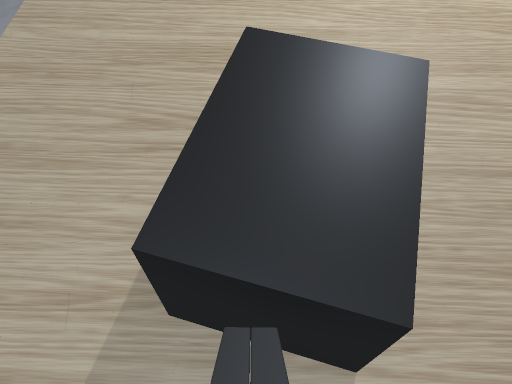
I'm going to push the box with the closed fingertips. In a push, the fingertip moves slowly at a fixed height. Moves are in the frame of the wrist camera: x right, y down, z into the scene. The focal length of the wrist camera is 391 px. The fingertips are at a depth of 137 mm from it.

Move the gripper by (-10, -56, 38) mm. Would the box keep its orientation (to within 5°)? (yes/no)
no
